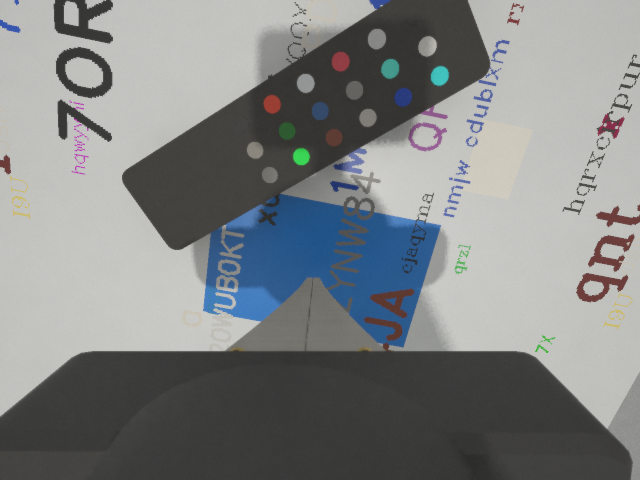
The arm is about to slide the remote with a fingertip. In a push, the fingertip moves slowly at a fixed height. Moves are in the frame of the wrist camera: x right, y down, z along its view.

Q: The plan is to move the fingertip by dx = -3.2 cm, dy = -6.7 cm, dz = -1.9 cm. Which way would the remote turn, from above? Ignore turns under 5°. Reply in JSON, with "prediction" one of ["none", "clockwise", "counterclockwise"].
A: {"prediction": "clockwise"}

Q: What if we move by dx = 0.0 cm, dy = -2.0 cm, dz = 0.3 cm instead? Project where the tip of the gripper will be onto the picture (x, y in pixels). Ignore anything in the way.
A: (313, 242)

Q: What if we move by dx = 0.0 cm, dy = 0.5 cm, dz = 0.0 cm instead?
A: (313, 291)

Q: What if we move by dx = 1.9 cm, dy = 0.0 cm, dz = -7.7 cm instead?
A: (381, 321)

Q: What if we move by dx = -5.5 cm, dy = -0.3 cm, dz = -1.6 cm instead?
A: (191, 279)

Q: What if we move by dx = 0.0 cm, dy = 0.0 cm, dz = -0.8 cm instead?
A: (313, 284)
